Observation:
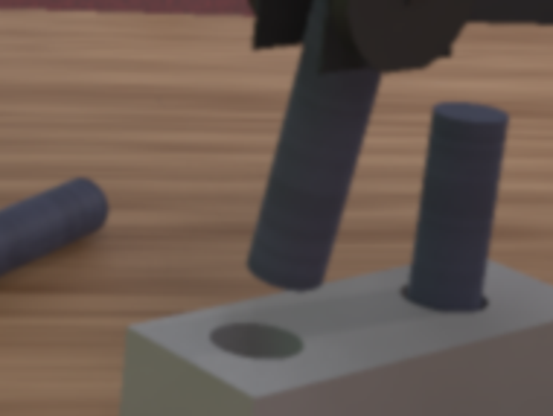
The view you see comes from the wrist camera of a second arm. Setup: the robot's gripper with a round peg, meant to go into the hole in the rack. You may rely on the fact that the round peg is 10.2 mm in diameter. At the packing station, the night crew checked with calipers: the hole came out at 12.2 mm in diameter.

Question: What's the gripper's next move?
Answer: Tilt the round peg's rear end 8 degrees left and 8 degrees to the far side, pivoting on its tip. Shift the round peg 2.6 mm left and 2.9 mm to the near side. Then guide it straight in.
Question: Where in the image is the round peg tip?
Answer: (285, 270)
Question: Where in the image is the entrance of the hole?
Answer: (256, 340)
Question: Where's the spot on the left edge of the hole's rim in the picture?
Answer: (209, 335)
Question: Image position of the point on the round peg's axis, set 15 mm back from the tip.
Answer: (313, 167)
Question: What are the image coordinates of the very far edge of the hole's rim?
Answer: (258, 323)
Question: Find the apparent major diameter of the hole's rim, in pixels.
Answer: 95
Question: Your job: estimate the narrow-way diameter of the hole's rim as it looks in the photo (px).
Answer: 35
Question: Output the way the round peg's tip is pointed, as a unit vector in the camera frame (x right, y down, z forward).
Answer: [-0.17, 0.87, 0.47]
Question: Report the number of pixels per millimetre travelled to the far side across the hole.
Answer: 2.9
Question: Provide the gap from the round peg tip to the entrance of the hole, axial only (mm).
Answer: 8.9
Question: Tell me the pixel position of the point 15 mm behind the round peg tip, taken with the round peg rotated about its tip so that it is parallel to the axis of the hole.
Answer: (297, 159)
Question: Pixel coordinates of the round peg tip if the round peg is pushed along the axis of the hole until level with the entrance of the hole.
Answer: (277, 334)
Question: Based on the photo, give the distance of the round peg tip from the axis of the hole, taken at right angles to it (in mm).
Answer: 3.9
